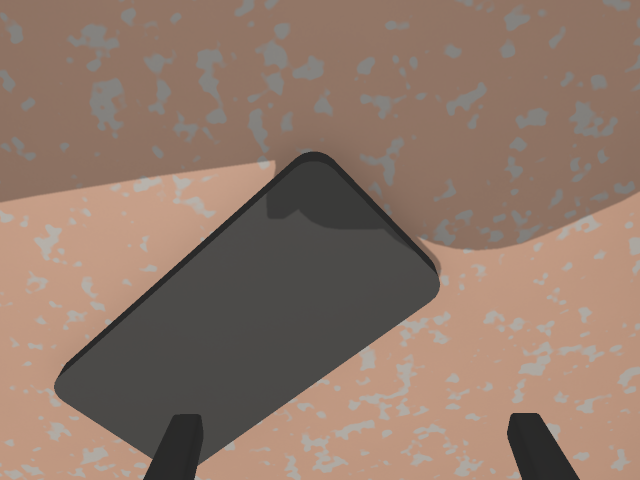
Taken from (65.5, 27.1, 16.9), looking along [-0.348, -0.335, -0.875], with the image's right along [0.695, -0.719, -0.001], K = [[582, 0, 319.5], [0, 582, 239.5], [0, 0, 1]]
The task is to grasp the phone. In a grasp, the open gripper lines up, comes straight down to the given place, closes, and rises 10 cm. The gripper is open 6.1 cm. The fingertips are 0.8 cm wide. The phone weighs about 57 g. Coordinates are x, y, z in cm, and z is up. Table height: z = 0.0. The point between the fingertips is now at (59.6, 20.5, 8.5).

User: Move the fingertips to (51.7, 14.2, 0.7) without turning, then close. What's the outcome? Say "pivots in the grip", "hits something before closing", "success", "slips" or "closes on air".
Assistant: closes on air

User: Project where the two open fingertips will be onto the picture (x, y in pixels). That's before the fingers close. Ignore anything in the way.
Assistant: (238, 458) and (390, 457)

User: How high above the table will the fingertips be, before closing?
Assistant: 0.7 cm
